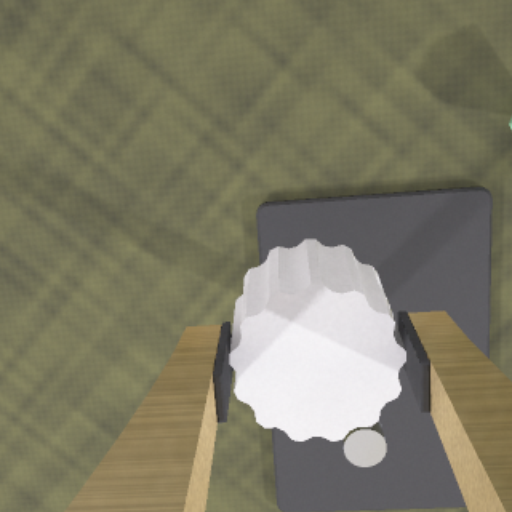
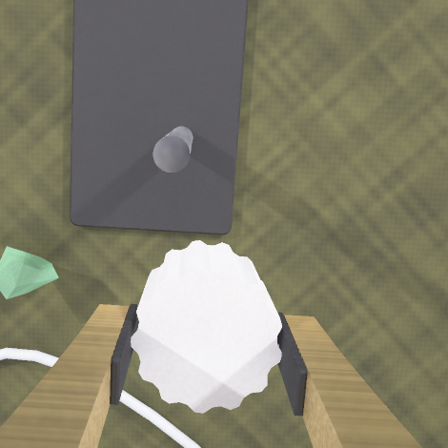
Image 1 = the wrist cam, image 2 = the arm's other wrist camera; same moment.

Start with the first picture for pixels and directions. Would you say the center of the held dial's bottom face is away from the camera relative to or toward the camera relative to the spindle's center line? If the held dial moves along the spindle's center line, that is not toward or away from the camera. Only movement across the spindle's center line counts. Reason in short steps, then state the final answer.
Leading end at (310, 311), spindle at (365, 448)
Gap along the axis ≈ 6.4 mm
Pushed straight on, it lands at (309, 300)
Its miss has a component of 155.1 px toward the camera
Scale that way ≈ 4.86 px/mm
Offset = 155.1 / 4.86 = 31.9 mm
So: toward
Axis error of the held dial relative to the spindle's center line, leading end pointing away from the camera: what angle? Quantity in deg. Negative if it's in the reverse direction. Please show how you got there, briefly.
Leading end at (310, 311)
20 mm back along its center line: (316, 360)
If it were straight, that would be at (315, 353)
The difference has a component of 6.8 px away from the camera
At about 6.03 px/mm, that's 6.8 / 6.03 = 1.1 mm
Its tail end leans asin(1.1 / 20) = 3° that way, so its leading end points toward the camera
So: -3
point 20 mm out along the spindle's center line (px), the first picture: (377, 504)
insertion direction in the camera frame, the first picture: [0.08, -0.32, 0.94]
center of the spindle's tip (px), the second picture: (171, 154)
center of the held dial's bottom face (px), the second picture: (204, 299)
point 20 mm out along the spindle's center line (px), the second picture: (165, 163)
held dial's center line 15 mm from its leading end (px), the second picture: (206, 325)
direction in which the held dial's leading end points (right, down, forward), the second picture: [0.01, -0.11, 0.99]
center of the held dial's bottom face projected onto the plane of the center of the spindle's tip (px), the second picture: (204, 289)
